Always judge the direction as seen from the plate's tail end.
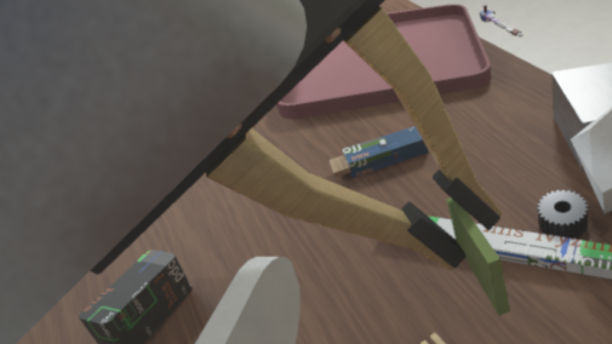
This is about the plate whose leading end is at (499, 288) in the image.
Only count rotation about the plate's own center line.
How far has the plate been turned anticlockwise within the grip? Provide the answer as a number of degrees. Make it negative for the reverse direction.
31
